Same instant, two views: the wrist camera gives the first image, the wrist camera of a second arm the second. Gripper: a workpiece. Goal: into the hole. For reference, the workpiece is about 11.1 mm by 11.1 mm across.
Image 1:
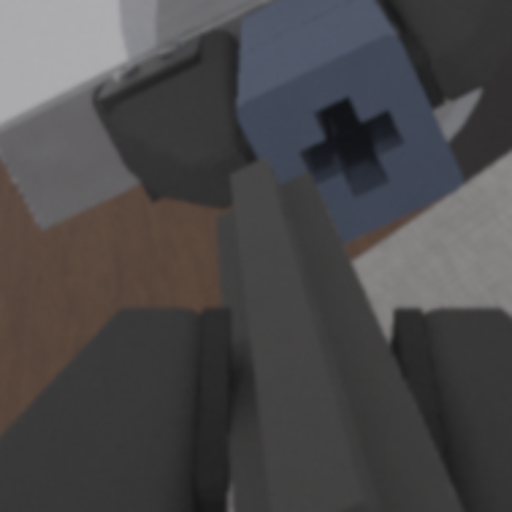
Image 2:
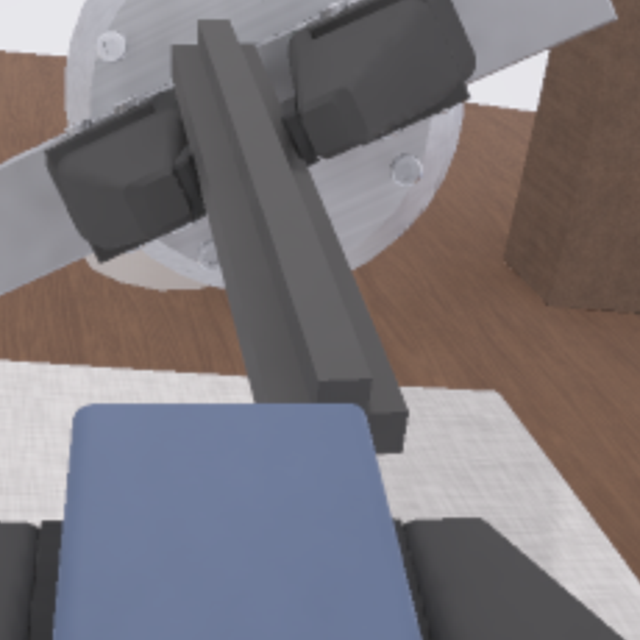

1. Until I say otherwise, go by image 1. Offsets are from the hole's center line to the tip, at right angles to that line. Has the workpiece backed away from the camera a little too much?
Yes
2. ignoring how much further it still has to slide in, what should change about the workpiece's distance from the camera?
make it closer
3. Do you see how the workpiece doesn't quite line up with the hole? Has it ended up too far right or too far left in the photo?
It's ended up too far left.
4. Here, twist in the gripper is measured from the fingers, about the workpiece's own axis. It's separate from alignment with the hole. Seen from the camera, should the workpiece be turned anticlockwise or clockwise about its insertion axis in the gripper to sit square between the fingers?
Clockwise
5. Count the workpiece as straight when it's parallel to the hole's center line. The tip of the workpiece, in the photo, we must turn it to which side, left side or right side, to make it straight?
right
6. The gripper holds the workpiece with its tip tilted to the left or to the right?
The tip is tilted to the left.
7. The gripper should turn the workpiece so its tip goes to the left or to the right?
So the tip goes to the right.
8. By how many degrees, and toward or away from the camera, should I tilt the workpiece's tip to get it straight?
5 degrees, toward the camera.
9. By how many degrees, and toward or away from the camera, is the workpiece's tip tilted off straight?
5 degrees, away from the camera.
